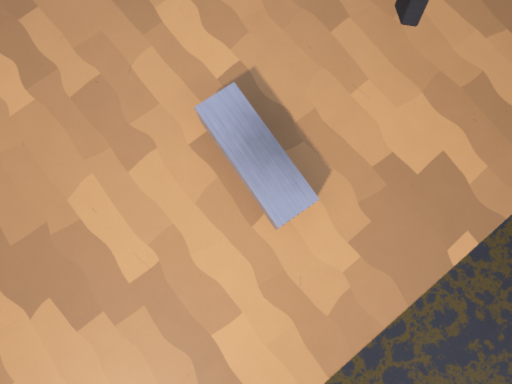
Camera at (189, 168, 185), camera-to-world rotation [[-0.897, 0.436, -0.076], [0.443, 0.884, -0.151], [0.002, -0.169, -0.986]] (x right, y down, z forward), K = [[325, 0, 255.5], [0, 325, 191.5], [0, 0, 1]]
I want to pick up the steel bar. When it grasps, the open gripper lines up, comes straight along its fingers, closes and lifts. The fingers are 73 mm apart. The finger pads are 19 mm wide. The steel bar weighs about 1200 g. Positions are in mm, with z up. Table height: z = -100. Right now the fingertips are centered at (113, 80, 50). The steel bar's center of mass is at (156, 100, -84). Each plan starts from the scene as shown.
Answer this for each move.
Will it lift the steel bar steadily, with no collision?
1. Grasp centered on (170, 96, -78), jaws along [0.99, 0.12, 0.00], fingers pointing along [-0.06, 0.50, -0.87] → Yes
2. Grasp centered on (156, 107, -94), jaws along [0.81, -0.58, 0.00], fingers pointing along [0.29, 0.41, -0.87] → No
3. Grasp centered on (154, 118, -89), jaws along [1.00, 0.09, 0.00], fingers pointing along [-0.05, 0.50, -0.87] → Yes
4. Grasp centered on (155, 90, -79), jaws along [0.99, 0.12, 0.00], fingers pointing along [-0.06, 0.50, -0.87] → Yes
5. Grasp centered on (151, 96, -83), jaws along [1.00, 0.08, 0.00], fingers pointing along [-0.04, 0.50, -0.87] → Yes
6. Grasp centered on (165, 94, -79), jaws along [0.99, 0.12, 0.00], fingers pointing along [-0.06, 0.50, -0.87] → Yes
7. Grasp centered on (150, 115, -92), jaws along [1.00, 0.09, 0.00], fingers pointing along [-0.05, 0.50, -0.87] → Yes
